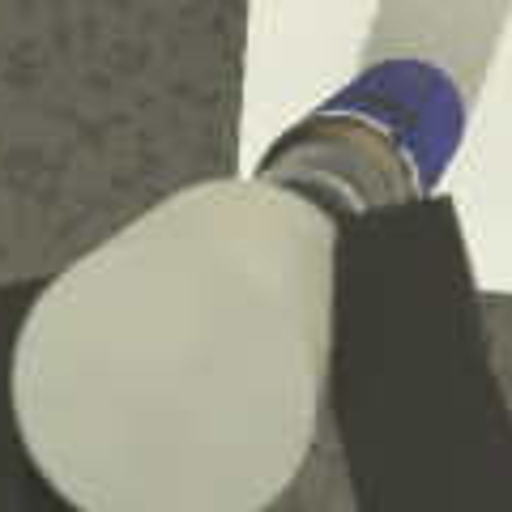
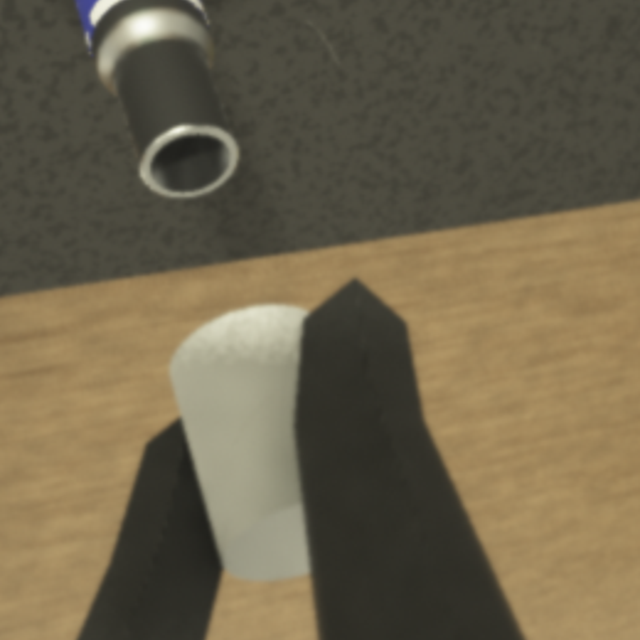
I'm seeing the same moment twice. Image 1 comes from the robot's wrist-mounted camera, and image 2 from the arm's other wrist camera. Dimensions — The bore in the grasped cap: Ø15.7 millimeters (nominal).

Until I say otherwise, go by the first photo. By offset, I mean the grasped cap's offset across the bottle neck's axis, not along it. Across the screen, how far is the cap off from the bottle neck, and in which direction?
1 mm to the right
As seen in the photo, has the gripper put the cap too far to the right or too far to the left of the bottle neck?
It has put it too far to the right.
